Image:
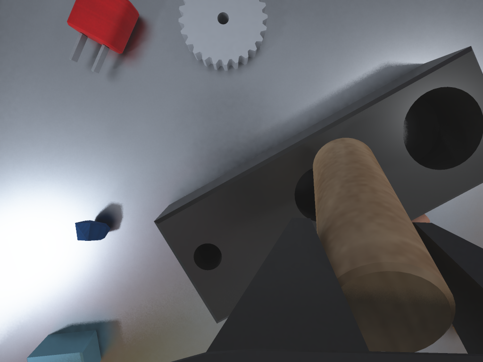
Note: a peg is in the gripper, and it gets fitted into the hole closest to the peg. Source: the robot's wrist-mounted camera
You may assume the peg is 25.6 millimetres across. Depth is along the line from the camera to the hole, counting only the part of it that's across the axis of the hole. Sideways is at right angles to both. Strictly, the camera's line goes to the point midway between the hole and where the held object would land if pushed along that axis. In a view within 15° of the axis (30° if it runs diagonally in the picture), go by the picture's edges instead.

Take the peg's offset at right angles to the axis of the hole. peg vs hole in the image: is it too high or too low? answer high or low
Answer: high
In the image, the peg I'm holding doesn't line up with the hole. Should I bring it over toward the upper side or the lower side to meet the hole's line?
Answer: lower
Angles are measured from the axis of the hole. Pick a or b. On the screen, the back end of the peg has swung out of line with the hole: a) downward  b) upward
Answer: a
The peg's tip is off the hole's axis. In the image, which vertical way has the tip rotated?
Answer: Up
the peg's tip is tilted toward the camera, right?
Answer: no
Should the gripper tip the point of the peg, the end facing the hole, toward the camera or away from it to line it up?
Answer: Toward the camera
